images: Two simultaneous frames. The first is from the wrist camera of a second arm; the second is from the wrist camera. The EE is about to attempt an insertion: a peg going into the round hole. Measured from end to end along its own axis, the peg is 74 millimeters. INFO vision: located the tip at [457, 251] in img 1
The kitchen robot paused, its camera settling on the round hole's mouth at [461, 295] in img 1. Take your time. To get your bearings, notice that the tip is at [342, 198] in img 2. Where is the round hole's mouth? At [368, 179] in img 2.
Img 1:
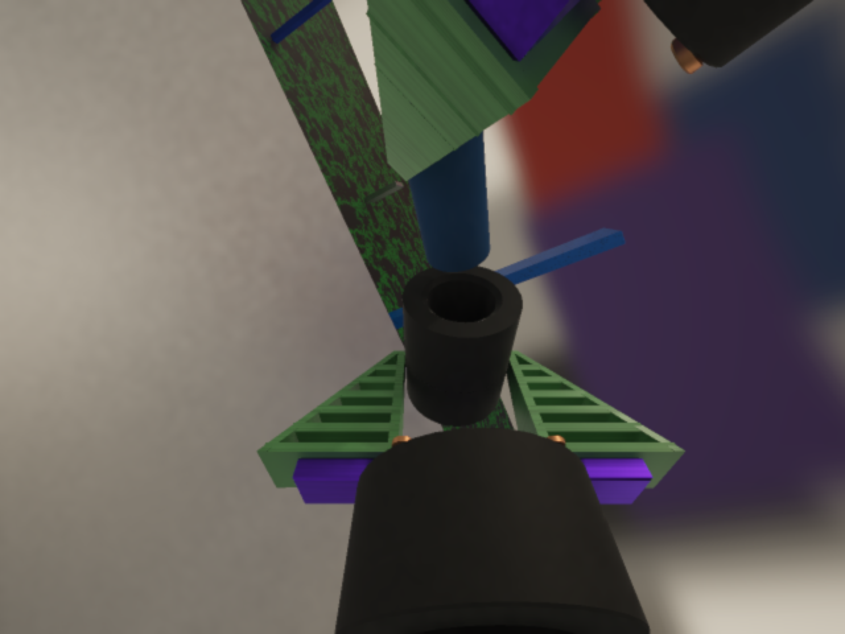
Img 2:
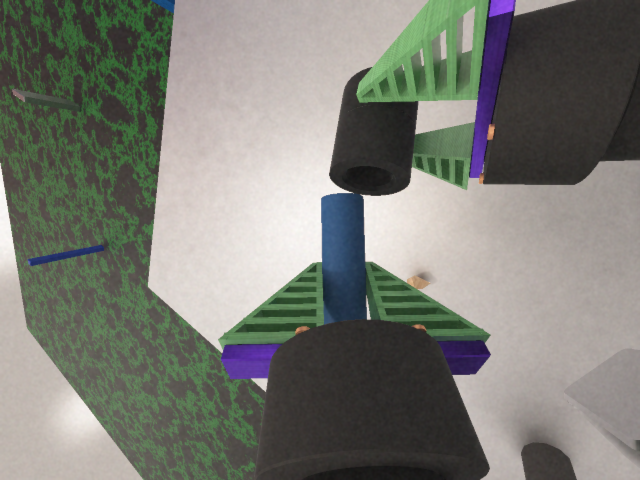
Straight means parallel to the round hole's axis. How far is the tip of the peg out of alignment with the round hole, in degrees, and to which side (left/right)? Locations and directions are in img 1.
10 degrees, right
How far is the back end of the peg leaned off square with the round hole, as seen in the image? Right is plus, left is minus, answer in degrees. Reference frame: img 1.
-10°
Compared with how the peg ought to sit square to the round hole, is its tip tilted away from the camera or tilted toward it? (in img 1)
Away from the camera
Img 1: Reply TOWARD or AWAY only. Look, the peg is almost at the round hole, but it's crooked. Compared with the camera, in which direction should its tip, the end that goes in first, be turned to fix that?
TOWARD
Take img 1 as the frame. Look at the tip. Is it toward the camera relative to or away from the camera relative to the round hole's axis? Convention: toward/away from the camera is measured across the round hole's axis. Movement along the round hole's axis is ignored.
away
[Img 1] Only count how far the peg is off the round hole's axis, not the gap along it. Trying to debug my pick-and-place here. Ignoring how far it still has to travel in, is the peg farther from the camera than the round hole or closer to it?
Farther
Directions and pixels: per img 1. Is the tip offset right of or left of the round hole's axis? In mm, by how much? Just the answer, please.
left, 3 mm
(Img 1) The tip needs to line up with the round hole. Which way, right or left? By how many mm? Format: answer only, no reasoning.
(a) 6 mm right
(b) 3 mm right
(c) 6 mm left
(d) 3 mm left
b
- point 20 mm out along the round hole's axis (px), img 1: [467, 238]
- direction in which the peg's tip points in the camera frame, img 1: [0.19, 0.67, 0.72]
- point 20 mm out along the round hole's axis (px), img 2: [362, 219]
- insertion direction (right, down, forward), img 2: [0.17, -0.97, 0.20]
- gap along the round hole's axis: 9 mm
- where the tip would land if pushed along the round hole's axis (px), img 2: [344, 182]
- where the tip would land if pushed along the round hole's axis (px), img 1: [455, 273]
